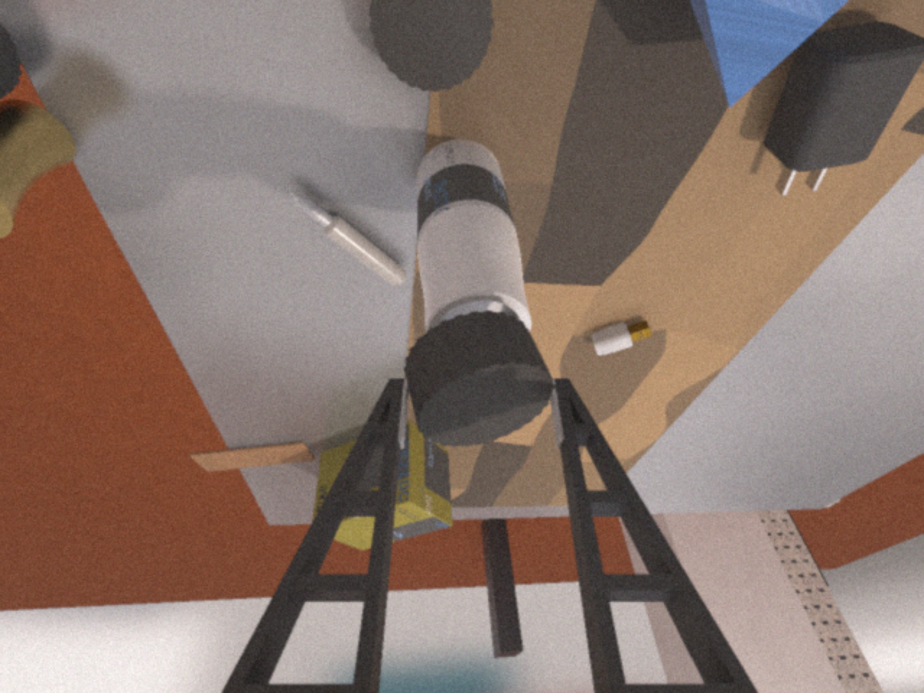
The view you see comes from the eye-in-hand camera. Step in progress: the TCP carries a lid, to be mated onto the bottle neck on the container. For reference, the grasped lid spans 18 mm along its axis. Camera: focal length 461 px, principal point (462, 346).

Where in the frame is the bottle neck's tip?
(478, 332)
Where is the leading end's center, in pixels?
(468, 357)
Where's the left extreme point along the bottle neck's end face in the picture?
(428, 338)
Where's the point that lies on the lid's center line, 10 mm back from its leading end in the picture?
(478, 385)
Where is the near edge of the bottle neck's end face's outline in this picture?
(475, 295)
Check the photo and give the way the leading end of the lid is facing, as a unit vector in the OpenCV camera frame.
[-0.26, -0.74, 0.62]
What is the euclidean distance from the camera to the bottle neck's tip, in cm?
14.3 cm
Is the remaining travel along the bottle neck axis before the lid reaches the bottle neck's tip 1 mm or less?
no
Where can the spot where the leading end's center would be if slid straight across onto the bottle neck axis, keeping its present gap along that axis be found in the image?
(482, 362)
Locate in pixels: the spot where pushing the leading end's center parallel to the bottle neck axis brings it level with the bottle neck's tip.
(465, 327)
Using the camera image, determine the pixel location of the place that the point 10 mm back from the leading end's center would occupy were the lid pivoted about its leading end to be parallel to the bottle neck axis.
(471, 386)
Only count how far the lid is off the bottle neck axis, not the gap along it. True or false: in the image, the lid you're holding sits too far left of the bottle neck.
True
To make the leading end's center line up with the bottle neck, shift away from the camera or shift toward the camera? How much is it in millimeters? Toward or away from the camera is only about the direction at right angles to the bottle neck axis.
3.0 mm away
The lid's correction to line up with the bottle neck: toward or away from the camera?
Away
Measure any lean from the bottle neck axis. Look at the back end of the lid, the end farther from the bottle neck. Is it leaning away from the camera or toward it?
Away
